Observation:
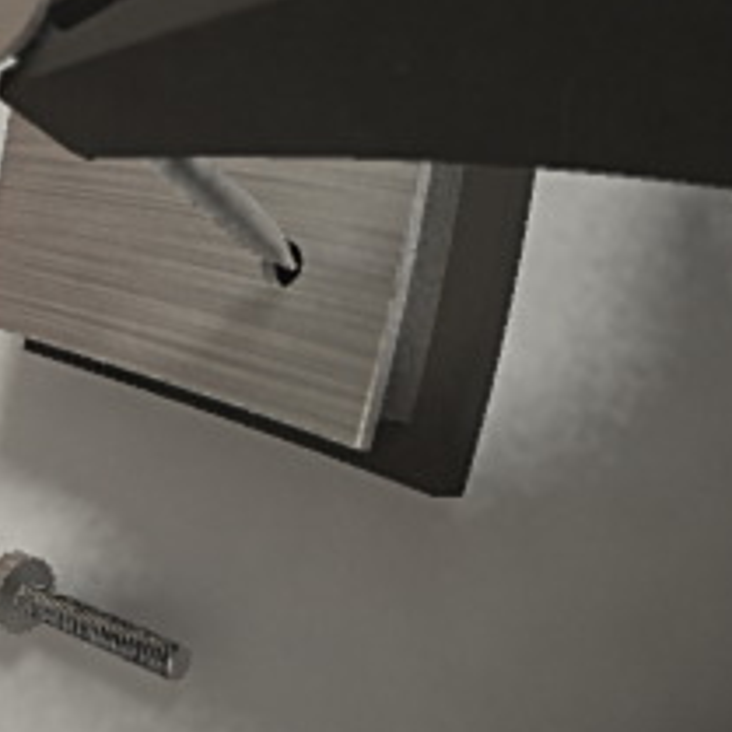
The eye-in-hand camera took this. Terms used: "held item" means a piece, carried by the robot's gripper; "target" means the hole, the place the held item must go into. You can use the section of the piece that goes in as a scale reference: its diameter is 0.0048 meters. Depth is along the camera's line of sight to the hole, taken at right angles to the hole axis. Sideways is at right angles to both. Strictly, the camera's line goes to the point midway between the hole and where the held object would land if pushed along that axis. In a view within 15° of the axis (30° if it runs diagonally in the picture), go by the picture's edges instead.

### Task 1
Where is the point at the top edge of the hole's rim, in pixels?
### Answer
(287, 239)

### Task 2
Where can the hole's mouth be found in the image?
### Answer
(281, 263)

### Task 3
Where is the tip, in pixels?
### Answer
(293, 267)

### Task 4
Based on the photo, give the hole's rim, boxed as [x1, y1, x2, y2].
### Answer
[261, 238, 302, 287]

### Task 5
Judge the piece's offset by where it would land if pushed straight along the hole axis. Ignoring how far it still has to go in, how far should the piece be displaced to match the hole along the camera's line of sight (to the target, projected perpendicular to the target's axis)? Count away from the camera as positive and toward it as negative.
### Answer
+2.7 mm

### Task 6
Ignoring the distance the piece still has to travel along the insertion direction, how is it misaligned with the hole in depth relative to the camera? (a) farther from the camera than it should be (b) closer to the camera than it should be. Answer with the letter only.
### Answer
b

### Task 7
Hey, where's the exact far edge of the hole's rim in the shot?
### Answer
(262, 256)

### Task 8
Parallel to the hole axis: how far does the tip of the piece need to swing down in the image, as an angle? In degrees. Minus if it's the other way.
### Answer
-18

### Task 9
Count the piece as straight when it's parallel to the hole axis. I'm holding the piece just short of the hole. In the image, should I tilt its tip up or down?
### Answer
Up

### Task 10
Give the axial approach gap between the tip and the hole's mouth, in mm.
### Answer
1.3 mm

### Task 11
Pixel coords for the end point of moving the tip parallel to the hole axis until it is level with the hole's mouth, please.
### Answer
(299, 268)
